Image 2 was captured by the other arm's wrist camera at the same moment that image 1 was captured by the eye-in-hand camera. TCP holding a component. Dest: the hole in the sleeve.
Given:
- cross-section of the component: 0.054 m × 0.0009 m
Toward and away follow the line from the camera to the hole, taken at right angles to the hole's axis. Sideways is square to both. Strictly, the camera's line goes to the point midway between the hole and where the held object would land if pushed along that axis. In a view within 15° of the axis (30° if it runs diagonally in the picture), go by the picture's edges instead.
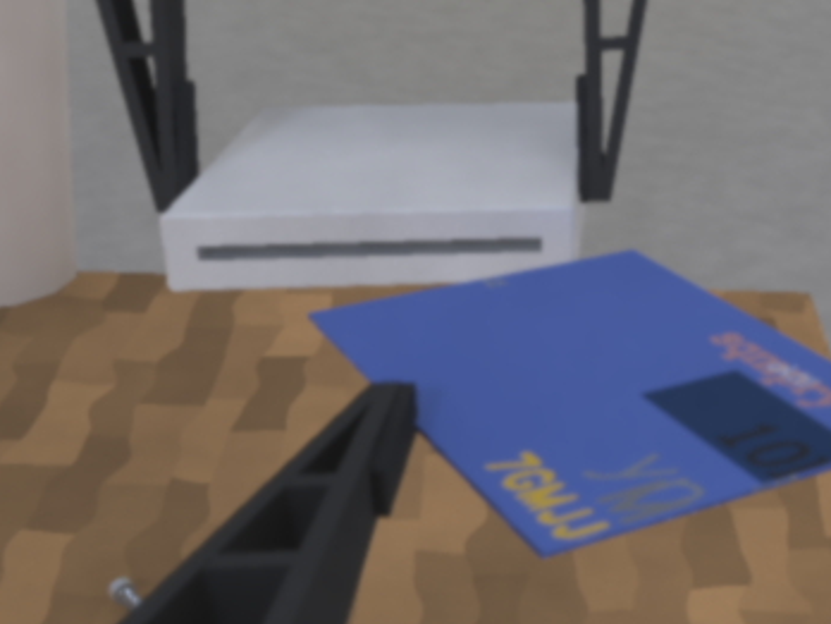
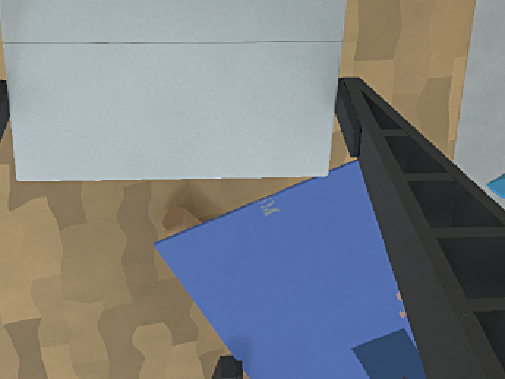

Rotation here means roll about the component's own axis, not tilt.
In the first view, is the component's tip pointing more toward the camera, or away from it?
Away

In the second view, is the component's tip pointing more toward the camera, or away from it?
Toward

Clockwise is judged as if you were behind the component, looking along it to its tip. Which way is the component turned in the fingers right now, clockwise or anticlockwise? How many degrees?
Anticlockwise, 1 degree
